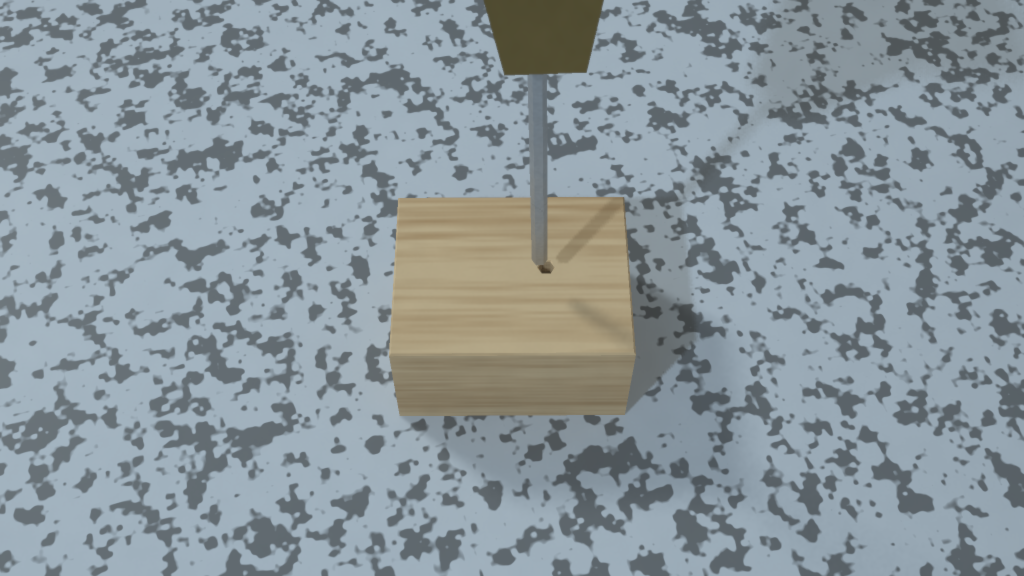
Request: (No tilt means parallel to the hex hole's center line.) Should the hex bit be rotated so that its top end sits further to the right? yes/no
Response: yes

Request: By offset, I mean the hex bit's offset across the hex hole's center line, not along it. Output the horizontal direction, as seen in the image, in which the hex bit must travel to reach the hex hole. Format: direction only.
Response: right

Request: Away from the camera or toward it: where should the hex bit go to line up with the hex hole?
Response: Away from it
